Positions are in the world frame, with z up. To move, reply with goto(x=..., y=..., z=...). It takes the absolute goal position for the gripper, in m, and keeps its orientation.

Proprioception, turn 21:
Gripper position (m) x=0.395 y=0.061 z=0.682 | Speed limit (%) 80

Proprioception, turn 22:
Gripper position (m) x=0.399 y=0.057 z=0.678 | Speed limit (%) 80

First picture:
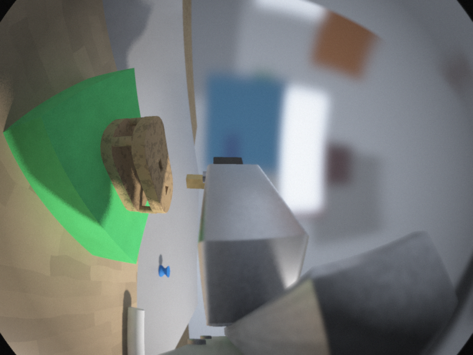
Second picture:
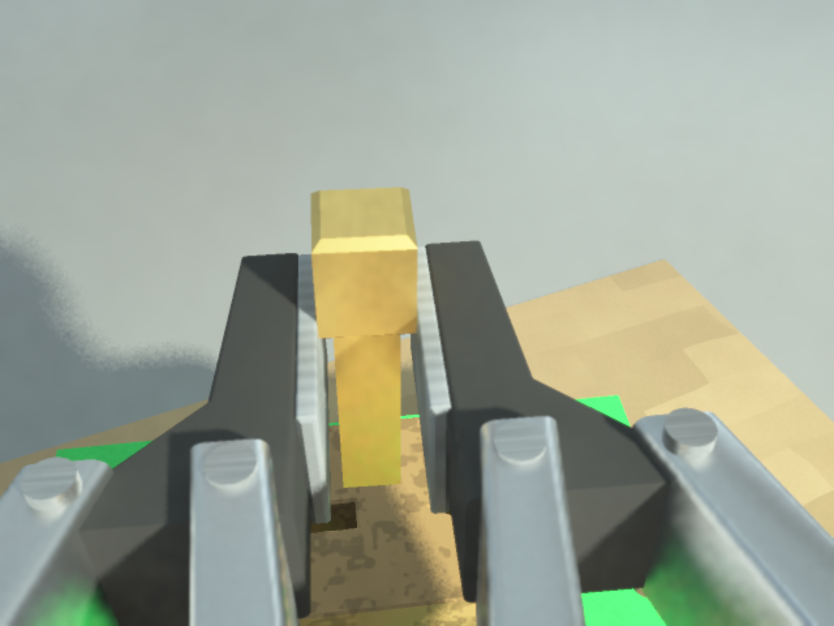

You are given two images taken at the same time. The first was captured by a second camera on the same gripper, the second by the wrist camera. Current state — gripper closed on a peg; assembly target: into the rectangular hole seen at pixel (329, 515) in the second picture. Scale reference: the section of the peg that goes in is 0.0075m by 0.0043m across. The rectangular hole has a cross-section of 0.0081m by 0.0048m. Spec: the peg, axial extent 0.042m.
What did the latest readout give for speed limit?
80%
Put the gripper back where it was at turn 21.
goto(x=0.395, y=0.061, z=0.682)
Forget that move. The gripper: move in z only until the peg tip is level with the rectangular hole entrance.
goto(x=0.399, y=0.057, z=0.661)
